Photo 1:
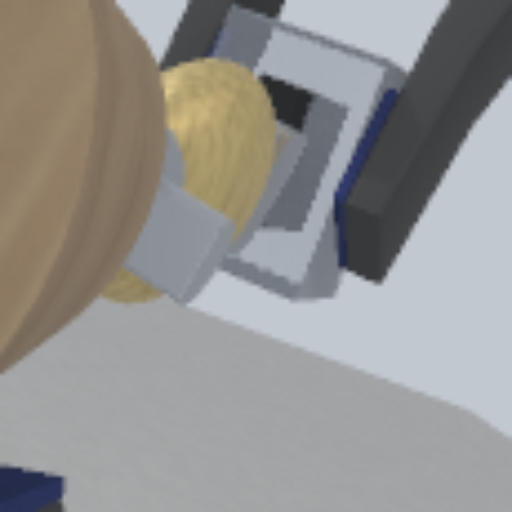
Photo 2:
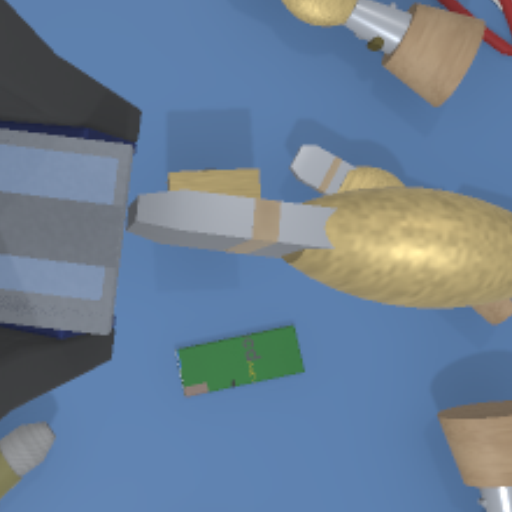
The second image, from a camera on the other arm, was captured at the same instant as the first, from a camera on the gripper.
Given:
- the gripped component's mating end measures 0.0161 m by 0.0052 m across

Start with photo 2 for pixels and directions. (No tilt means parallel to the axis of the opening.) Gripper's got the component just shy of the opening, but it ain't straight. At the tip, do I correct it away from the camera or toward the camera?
Away
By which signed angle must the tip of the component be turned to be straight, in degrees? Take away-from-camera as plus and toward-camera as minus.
+2°
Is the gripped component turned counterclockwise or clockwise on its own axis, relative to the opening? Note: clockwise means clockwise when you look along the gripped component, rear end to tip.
Clockwise
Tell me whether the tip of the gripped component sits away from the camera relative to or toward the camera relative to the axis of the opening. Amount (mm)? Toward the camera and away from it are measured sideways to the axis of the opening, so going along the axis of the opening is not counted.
Away, 3.6 mm
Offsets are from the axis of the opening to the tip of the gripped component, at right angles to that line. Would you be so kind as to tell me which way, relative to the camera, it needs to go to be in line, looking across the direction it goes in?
Toward the camera
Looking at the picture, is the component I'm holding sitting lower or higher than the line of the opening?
higher
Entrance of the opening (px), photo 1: (261, 150)
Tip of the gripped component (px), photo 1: (268, 184)
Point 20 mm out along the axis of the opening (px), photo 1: (219, 139)
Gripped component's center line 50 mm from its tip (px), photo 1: (137, 181)
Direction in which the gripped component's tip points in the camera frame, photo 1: [0.41, 0.06, 0.91]
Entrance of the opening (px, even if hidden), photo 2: (115, 234)
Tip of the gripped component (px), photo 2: (132, 213)
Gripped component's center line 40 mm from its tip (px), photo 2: (421, 249)
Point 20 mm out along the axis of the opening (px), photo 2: (267, 252)
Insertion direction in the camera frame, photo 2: [-0.99, -0.12, 0.00]
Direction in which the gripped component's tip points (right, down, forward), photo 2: [-0.99, -0.12, -0.04]
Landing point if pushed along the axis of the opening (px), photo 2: (116, 211)
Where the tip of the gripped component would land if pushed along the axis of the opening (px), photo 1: (272, 185)
